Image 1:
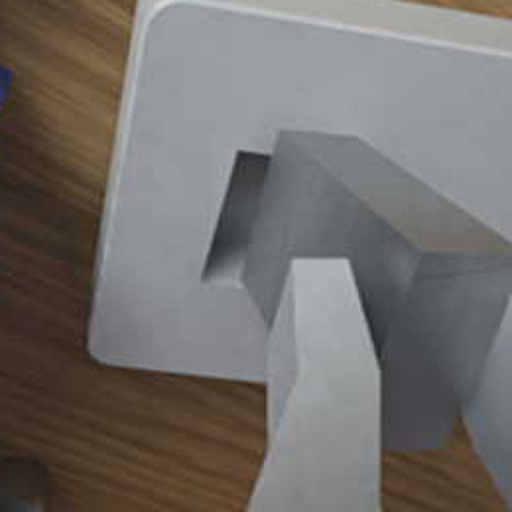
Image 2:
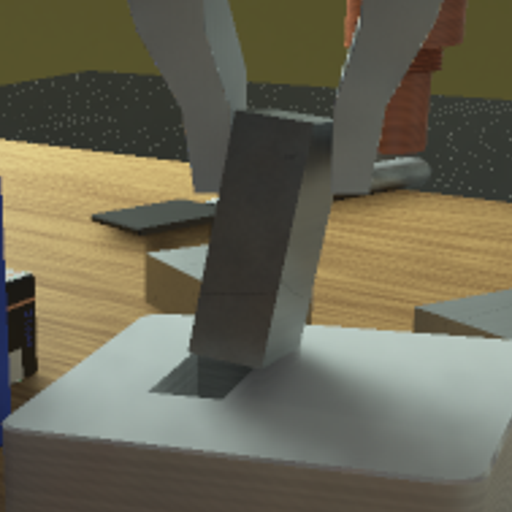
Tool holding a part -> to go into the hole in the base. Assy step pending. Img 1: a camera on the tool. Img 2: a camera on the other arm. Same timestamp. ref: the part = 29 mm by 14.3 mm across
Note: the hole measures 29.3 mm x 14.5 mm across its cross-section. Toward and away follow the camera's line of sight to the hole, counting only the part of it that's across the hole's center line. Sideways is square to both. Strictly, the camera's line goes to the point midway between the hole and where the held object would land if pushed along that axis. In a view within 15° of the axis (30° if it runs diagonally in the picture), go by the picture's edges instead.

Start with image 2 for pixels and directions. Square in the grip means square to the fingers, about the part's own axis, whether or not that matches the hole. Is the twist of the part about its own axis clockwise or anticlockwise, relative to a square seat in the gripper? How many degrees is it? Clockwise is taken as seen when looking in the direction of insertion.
8.3° clockwise
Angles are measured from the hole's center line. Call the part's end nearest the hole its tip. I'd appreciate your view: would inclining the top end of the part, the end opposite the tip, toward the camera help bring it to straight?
Yes
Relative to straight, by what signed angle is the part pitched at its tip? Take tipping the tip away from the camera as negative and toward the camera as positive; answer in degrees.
+5.8°
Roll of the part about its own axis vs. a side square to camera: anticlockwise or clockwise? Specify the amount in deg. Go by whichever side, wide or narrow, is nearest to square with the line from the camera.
13.7° clockwise
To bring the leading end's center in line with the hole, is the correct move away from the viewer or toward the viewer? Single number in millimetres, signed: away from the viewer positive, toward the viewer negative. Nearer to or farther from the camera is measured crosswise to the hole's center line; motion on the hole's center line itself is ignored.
-4.2
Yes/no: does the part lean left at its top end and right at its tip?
no
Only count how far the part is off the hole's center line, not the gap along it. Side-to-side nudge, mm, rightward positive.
-6.8 mm
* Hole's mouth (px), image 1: (255, 225)
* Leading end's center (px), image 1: (295, 211)
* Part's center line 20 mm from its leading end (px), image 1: (345, 266)
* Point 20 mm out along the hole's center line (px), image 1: (274, 293)
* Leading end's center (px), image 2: (245, 349)
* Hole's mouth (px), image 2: (209, 372)
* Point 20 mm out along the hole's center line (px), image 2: (211, 269)
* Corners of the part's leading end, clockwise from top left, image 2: (187, 352), (231, 332), (299, 347), (261, 369)
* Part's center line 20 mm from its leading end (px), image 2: (267, 245)
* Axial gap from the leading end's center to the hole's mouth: 3.2 mm
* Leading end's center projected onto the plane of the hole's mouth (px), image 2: (245, 365)
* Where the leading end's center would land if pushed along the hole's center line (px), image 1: (292, 202)
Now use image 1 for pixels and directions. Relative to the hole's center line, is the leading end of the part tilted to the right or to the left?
Left
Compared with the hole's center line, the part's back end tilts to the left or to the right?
Right
